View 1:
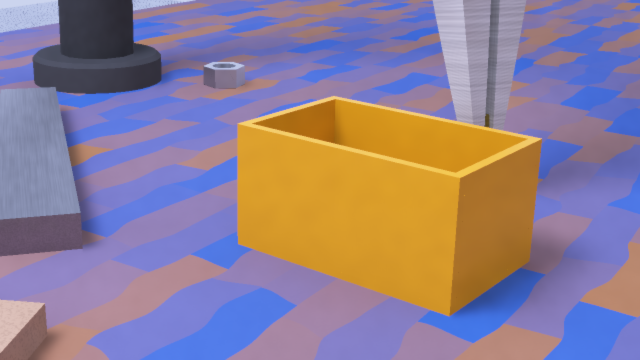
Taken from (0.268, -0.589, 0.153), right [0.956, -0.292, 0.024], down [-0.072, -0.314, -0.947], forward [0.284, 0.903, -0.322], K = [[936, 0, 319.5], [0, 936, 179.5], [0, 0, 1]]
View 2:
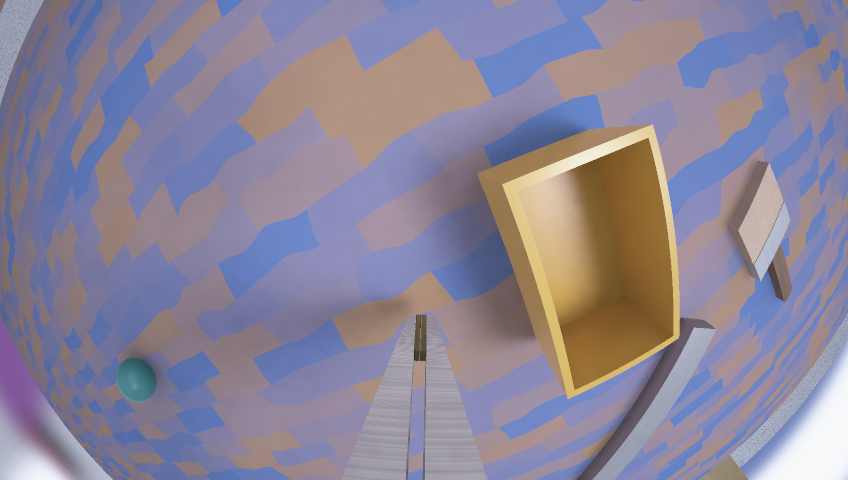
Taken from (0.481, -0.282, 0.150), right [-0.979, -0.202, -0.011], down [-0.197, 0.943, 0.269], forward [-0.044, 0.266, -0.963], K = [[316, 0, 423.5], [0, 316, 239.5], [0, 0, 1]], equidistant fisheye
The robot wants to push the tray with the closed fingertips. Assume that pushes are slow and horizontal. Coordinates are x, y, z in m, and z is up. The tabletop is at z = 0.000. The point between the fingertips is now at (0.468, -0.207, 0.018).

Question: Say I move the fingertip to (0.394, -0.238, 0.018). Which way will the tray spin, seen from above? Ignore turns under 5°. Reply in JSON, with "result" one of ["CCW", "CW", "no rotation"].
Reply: {"result": "CCW"}

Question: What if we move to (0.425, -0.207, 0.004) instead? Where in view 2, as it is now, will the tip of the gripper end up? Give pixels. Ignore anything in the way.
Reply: (501, 319)
